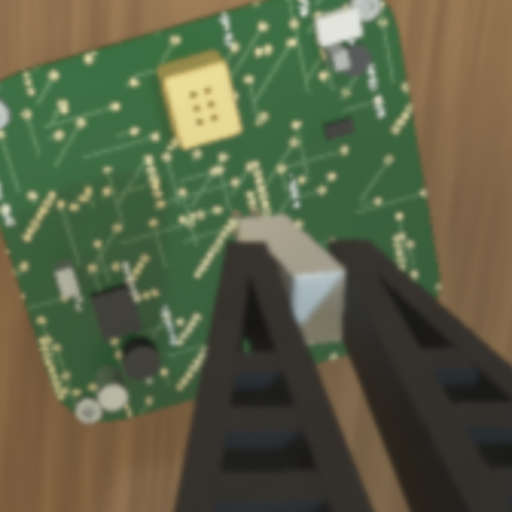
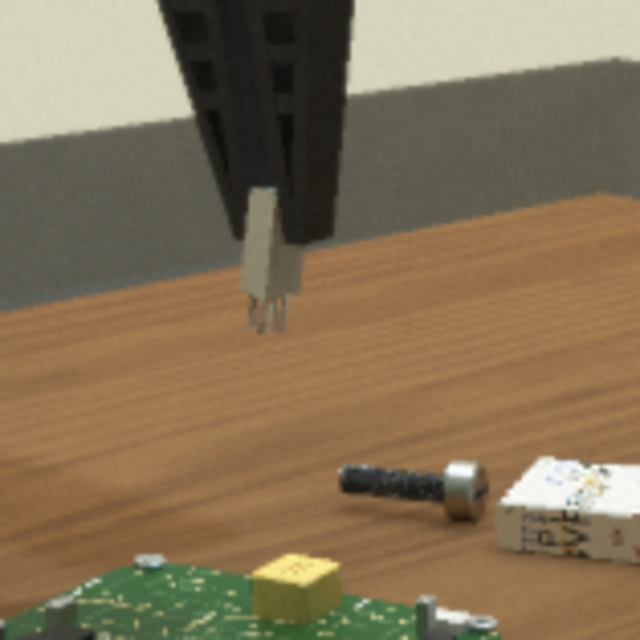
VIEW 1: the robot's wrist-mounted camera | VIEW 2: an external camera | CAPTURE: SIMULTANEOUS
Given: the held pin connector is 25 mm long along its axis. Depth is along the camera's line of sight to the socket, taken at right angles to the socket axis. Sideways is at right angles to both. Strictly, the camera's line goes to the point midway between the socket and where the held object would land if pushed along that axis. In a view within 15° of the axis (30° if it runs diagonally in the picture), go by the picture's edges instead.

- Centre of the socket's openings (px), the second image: (296, 567)
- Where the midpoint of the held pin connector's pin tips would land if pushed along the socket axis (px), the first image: (181, 122)
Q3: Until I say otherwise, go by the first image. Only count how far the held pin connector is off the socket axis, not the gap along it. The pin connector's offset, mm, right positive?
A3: -4.6 mm
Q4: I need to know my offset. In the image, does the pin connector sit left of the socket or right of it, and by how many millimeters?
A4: Left of it, 4.6 mm
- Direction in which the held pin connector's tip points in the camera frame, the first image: [-0.19, -0.26, 0.95]
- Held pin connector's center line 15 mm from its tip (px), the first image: (285, 274)
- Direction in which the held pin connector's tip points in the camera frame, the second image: [-0.09, 0.99, 0.11]
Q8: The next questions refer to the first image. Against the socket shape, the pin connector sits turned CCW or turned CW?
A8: CW
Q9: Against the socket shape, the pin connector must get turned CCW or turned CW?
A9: CCW
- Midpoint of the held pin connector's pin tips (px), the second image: (265, 330)
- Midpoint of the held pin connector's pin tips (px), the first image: (242, 229)
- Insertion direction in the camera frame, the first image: [-0.09, -0.34, 0.94]
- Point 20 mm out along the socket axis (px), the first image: (232, 149)
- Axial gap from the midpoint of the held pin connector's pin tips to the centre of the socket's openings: 41.8 mm
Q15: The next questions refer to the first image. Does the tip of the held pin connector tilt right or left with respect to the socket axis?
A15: Left
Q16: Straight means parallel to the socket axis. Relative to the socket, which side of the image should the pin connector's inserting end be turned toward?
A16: Right
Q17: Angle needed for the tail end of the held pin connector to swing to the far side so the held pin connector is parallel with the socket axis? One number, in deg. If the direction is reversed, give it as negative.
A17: +0.7
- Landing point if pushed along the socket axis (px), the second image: (270, 566)
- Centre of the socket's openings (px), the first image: (204, 106)
